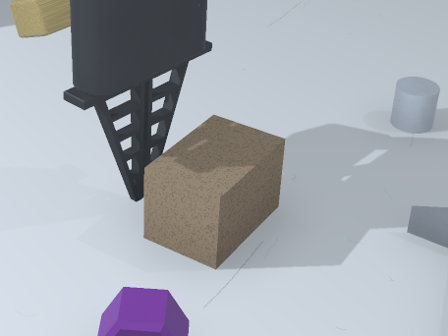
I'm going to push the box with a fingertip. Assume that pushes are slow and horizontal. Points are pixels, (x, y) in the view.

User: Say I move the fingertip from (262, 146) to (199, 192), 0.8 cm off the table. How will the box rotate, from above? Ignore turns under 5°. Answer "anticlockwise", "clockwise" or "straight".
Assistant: anticlockwise

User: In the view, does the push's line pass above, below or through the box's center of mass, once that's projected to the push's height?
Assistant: Above it

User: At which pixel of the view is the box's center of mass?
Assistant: (214, 188)

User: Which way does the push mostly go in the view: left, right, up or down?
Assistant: left
